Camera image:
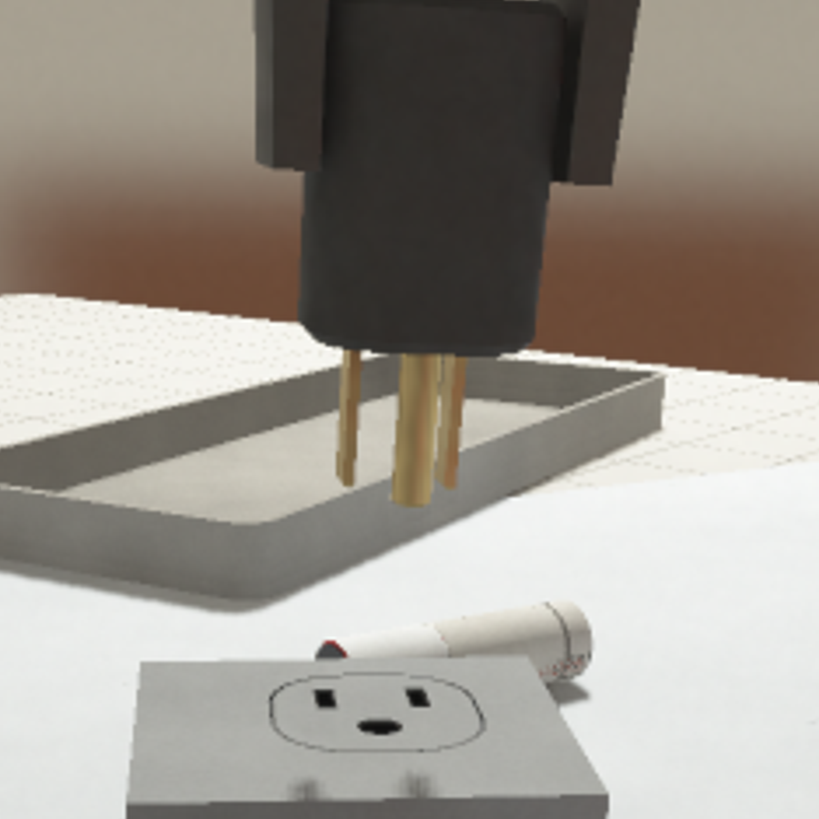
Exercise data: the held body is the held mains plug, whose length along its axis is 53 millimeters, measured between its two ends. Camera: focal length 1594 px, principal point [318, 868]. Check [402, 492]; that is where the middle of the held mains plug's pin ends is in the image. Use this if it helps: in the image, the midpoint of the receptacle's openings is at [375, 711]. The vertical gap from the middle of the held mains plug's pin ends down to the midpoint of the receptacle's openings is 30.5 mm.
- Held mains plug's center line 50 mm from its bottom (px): [435, 31]
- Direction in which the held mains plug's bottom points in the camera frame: [-0.05, 0.90, 0.43]
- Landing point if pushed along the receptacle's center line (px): [394, 727]

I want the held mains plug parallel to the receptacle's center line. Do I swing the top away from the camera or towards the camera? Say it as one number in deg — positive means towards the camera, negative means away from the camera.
0

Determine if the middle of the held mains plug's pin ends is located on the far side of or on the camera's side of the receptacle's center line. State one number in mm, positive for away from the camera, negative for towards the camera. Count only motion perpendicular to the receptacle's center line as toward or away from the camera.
-6.0

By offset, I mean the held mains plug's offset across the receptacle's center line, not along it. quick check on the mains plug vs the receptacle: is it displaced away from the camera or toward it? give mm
toward the camera, 6.0 mm

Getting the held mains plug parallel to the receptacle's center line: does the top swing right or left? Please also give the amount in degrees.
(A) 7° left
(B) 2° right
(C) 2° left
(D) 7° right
C

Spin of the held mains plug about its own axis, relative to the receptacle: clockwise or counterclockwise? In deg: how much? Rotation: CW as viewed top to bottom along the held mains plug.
Counterclockwise, 3°
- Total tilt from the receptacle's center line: 2°
